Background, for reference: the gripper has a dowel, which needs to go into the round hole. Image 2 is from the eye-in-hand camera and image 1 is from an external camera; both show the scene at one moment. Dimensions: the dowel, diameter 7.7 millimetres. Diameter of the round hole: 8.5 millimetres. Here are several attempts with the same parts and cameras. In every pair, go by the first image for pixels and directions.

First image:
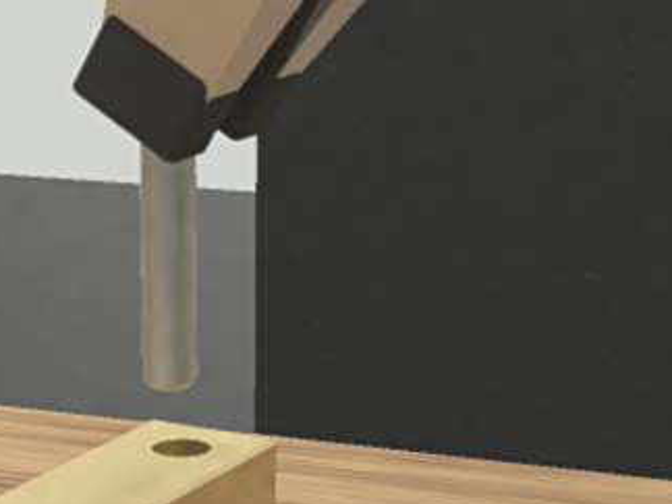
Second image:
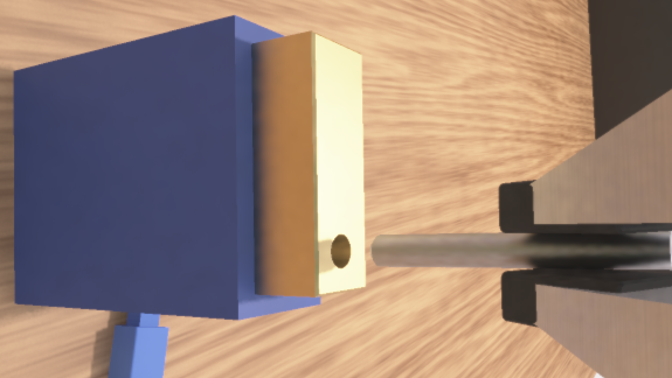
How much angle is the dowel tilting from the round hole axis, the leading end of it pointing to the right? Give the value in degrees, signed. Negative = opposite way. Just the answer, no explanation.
0

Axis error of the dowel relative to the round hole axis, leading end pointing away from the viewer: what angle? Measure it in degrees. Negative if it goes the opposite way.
0

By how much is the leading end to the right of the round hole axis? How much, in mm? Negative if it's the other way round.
-2

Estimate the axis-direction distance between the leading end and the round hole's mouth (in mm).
9 mm

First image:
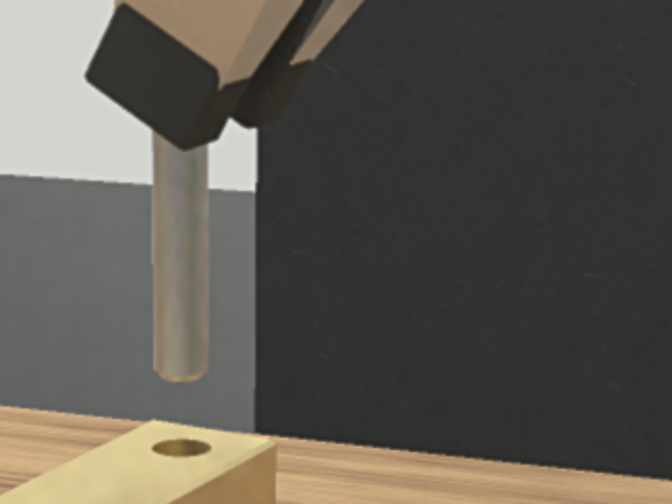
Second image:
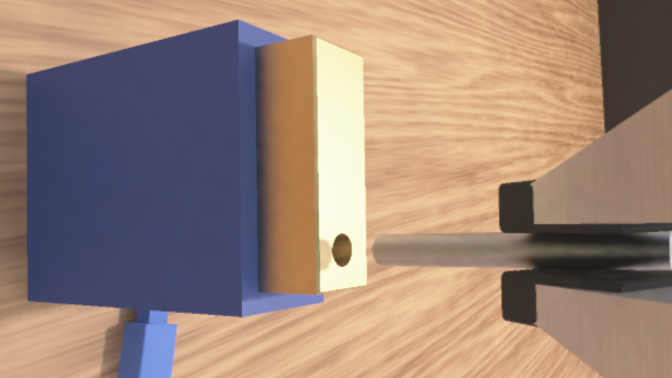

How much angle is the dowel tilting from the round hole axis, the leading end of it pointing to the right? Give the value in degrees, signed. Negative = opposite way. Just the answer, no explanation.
0

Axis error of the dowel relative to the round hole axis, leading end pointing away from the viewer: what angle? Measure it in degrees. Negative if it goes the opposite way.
0

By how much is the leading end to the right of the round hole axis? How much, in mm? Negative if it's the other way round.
0

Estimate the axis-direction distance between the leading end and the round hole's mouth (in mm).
10 mm
